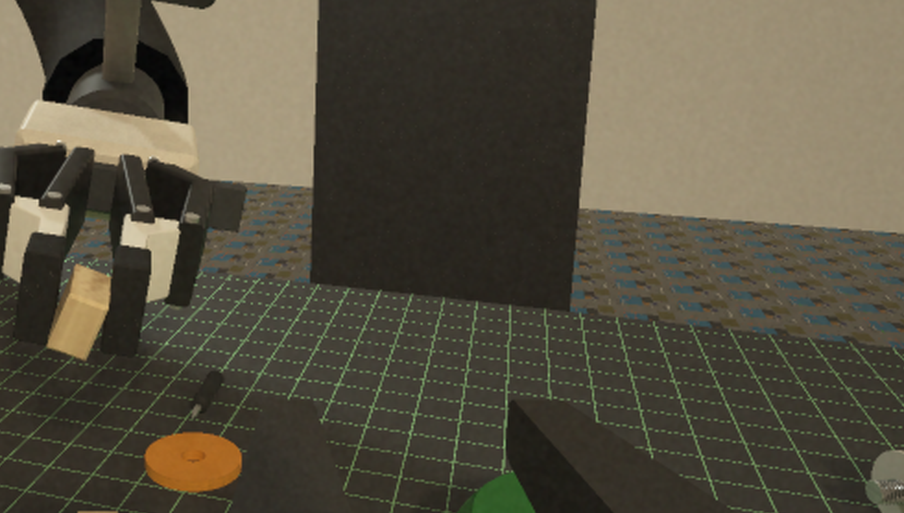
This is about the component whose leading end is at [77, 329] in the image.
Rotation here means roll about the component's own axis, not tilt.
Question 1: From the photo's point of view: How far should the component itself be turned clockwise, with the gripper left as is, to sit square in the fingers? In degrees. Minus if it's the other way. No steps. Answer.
-13
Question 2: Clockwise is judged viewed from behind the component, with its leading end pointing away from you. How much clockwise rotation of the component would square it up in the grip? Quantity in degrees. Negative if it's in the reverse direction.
13
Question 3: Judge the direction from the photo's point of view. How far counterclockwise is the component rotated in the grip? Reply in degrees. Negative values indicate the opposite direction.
-13
